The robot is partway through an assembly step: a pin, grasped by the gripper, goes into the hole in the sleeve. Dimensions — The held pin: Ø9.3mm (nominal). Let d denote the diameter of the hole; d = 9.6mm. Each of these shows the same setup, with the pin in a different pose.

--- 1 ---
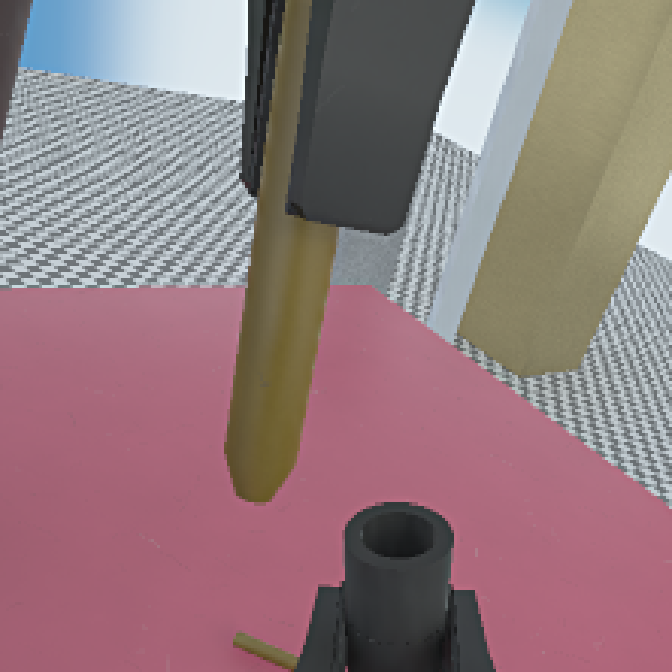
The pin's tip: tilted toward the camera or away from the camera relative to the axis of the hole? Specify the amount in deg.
toward, 10.7 degrees
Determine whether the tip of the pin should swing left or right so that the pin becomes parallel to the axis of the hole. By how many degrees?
right, 13.1 degrees
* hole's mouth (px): [398, 534]
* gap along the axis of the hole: 0.9 mm

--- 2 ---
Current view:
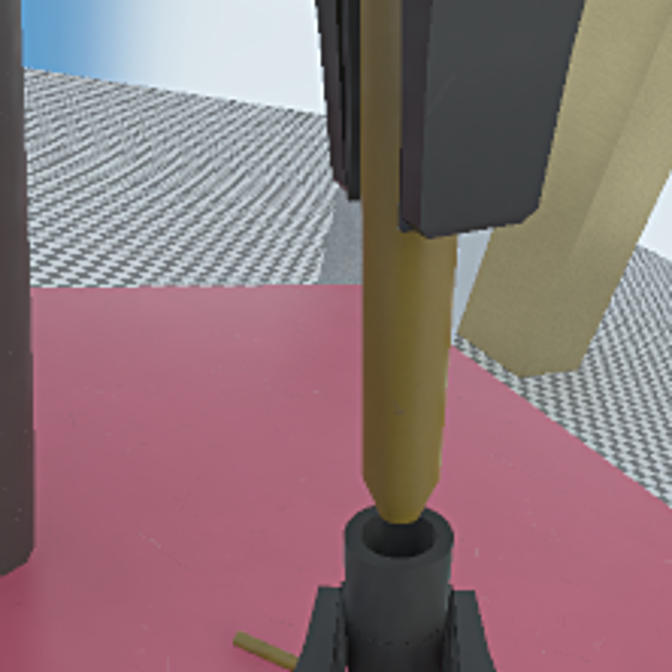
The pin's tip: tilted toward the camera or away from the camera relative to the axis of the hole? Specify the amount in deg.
0.0 degrees
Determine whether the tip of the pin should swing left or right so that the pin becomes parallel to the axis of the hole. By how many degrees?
0.0 degrees
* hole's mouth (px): [398, 534]
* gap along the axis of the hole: 3.5 mm

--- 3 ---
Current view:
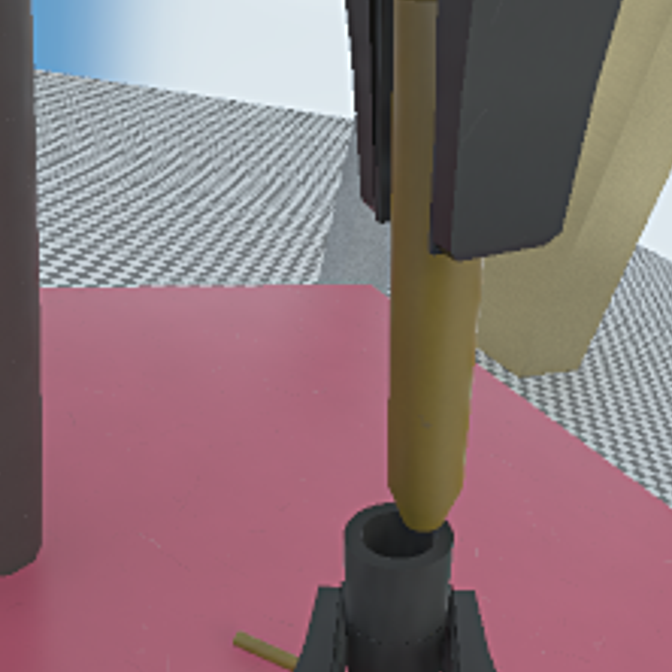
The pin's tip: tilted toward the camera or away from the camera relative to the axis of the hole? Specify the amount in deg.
away, 0.1 degrees
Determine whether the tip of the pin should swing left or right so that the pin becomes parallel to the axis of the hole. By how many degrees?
left, 0.4 degrees
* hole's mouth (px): [398, 534]
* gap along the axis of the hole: 1.1 mm

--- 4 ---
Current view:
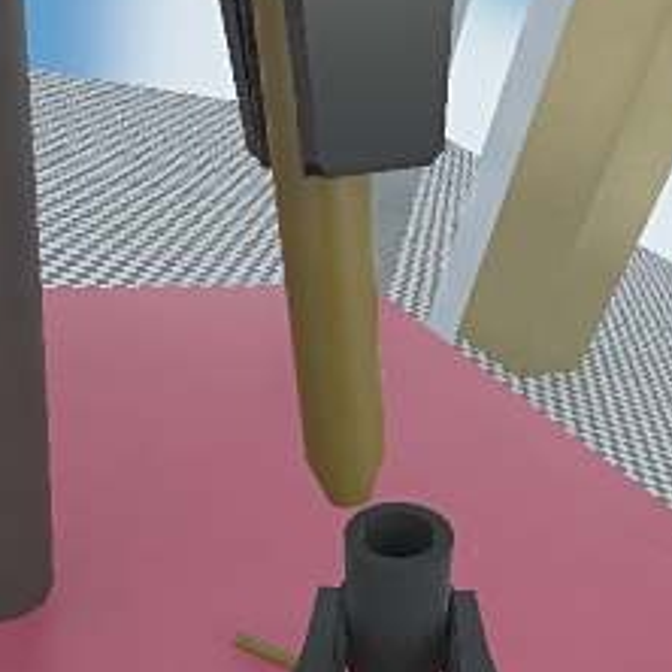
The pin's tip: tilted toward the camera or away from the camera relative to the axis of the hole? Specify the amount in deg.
toward, 7.3 degrees
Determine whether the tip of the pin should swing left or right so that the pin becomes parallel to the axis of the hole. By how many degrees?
left, 3.7 degrees
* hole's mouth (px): [398, 534]
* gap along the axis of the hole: 6.7 mm

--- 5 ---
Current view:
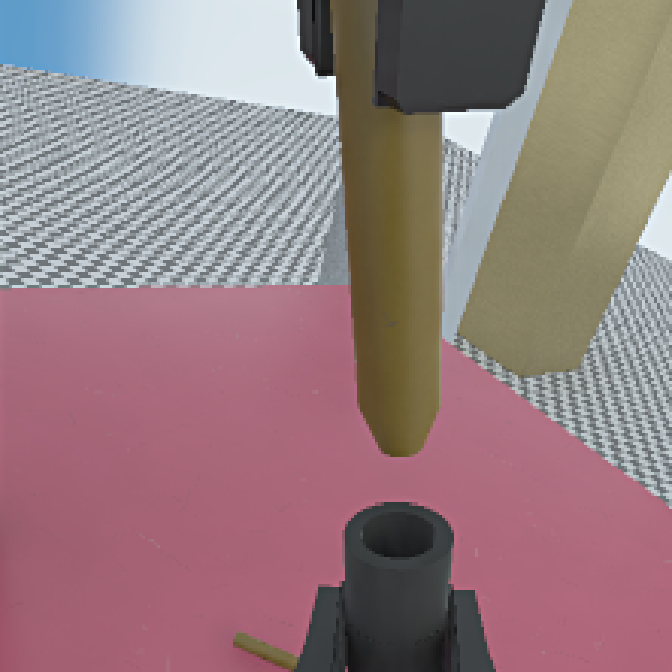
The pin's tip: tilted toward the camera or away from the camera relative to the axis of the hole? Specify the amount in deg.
toward, 1.8 degrees
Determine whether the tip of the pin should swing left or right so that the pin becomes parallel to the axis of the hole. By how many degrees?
left, 3.4 degrees
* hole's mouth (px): [398, 534]
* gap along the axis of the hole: 12.8 mm

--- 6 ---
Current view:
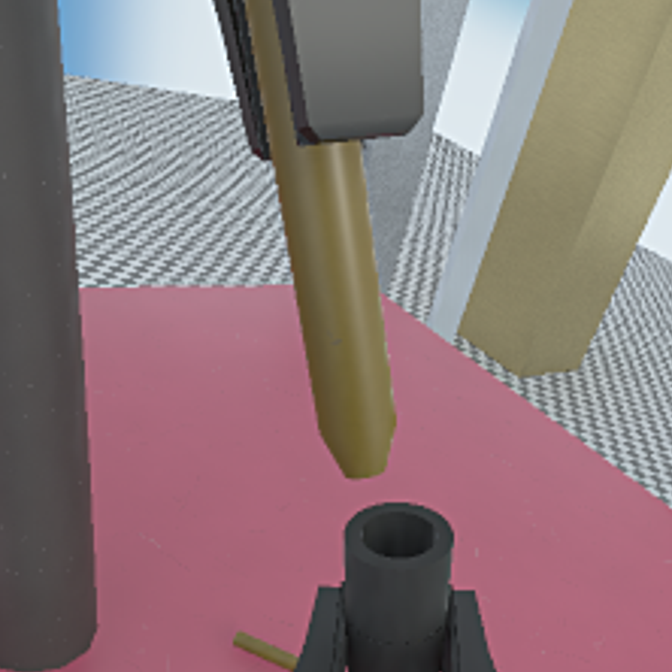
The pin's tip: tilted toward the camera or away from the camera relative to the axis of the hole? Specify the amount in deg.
toward, 16.6 degrees
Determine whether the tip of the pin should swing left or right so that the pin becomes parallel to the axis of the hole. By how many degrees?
left, 8.8 degrees
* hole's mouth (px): [398, 534]
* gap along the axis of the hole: 7.6 mm

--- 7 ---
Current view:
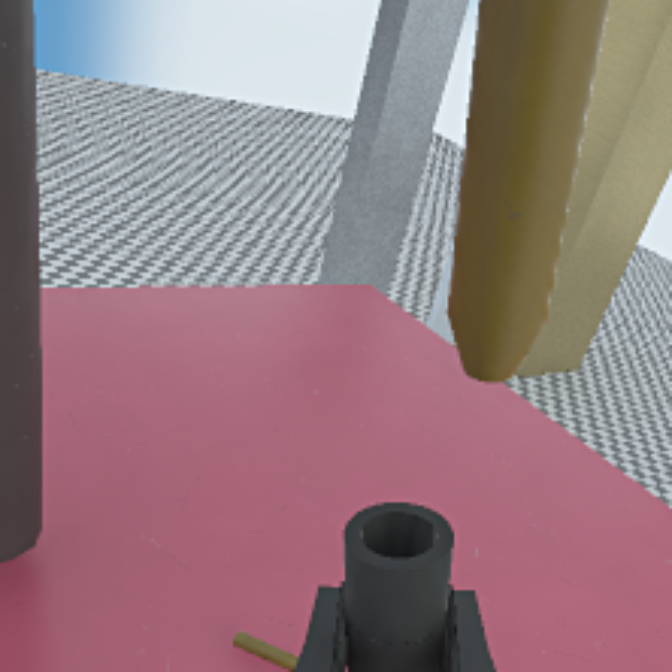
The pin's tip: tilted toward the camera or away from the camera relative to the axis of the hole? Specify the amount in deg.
away, 2.9 degrees
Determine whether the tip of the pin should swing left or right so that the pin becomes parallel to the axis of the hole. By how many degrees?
right, 1.7 degrees
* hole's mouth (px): [398, 534]
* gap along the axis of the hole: 25.3 mm

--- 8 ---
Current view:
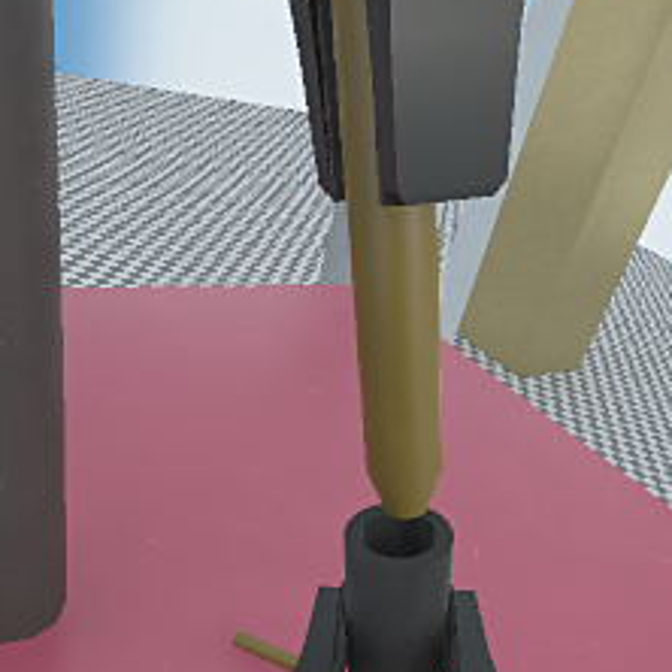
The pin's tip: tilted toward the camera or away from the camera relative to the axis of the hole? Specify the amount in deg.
toward, 10.8 degrees
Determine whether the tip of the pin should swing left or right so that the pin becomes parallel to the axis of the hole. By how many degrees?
left, 4.8 degrees
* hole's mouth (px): [398, 534]
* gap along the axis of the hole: 3.0 mm
